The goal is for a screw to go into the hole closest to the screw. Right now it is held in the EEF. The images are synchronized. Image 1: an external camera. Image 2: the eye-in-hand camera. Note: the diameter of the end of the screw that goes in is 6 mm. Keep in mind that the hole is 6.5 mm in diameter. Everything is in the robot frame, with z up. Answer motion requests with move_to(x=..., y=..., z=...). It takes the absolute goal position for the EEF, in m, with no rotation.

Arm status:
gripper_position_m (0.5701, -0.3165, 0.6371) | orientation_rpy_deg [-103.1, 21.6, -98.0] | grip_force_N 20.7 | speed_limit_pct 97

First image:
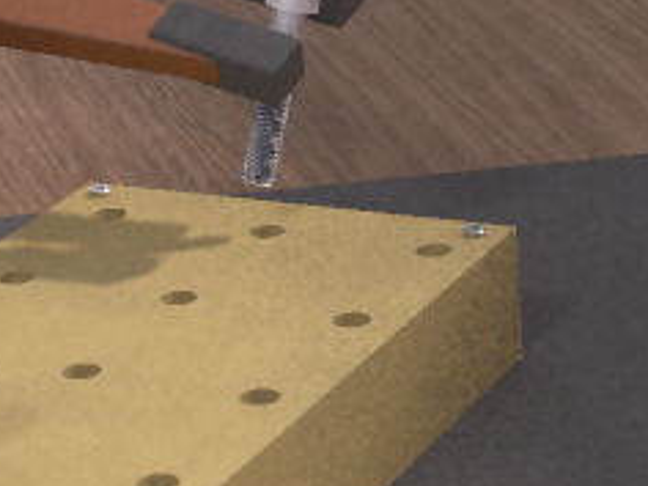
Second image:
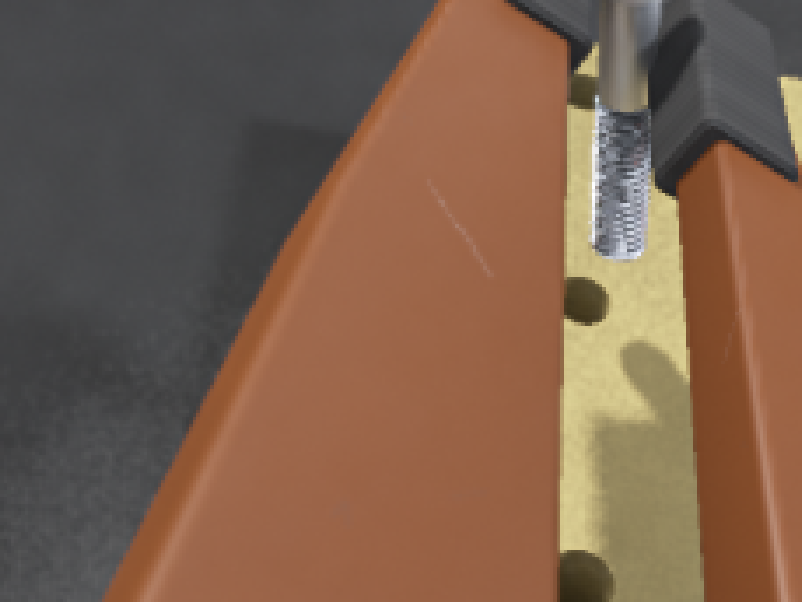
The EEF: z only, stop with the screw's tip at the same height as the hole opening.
move_to(x=0.5701, y=-0.3165, z=0.6270)
